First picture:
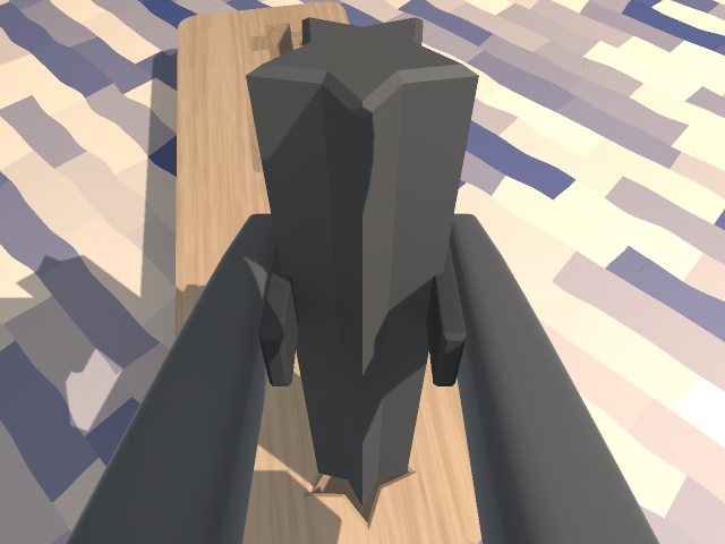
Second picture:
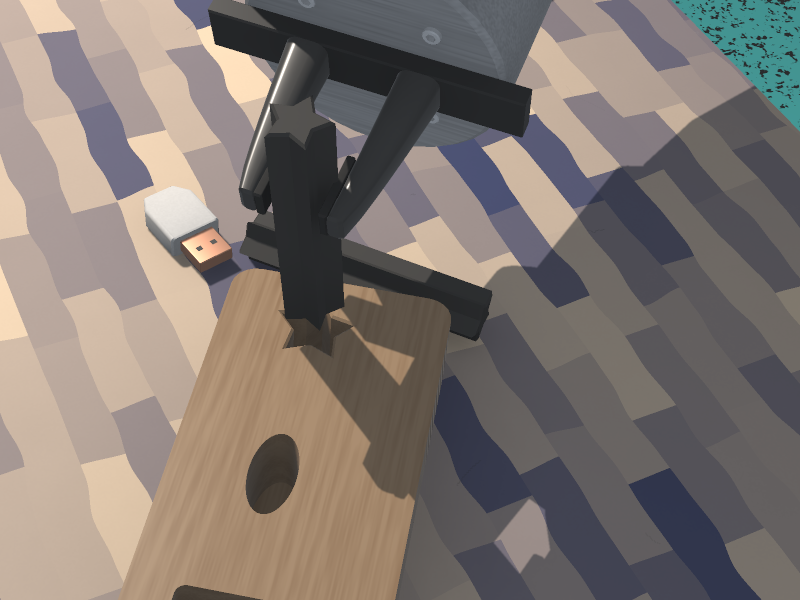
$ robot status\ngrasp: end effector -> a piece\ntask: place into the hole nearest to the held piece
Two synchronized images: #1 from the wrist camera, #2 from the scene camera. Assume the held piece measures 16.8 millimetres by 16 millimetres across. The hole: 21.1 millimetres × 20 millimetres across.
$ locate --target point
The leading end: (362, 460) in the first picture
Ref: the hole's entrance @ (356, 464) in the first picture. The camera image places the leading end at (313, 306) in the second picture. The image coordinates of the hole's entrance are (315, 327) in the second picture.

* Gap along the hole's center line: 7.7 mm
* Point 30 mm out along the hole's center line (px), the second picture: (317, 254)
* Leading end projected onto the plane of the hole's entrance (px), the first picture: (362, 468)
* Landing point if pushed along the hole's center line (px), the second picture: (312, 324)
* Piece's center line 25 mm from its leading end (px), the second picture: (308, 255)
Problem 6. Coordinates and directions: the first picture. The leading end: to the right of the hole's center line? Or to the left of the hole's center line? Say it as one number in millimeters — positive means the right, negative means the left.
1.2
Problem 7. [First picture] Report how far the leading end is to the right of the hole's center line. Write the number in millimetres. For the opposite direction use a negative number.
1.2
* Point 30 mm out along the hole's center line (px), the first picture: (355, 424)
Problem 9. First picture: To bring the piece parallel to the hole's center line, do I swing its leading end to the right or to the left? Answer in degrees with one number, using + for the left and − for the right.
0
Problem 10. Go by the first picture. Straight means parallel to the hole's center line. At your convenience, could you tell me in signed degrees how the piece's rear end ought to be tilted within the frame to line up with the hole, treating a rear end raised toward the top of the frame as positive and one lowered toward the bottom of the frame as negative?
-9°
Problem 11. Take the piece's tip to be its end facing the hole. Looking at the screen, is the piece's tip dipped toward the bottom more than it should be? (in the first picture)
Yes
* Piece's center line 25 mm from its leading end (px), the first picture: (362, 398)
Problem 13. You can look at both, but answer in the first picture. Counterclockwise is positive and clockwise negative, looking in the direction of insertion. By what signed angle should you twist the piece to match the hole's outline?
+11°
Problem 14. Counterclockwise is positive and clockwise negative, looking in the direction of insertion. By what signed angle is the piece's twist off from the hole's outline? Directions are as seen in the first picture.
-11°
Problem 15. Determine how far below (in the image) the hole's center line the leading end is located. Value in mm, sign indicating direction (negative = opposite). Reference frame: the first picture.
0.7
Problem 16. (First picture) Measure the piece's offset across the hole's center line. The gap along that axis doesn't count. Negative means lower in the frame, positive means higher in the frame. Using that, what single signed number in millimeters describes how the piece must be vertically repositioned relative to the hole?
+0.7 mm
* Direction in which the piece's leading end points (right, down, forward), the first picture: [0.00, 0.67, 0.74]
